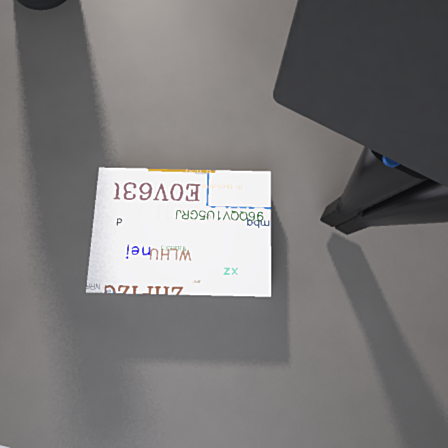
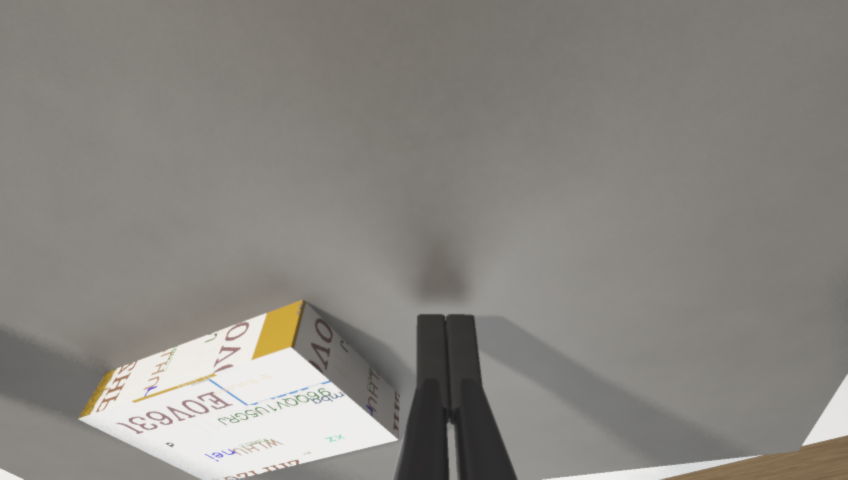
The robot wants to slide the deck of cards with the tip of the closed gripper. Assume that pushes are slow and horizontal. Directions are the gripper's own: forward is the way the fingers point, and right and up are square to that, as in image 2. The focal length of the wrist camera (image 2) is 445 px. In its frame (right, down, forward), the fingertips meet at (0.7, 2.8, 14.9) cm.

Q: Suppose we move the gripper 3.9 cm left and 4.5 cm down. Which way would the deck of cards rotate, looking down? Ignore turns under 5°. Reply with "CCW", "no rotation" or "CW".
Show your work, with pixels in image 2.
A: The push goes from (445, 323) to (340, 394).
In image 2, it goes mostly left.
The center of mass is at (251, 406). Projected to the push's height, it's at (252, 401).
The push's line passes below the center of mass.
Pushing left, below the center of mass, turns it clockwise.
Answer: CW

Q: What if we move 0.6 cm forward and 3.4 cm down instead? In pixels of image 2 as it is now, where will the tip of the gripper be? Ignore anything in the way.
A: (440, 365)

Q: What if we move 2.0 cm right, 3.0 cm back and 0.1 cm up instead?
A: (519, 407)

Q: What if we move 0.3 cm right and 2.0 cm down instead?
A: (450, 358)

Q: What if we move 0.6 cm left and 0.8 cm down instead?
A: (425, 338)
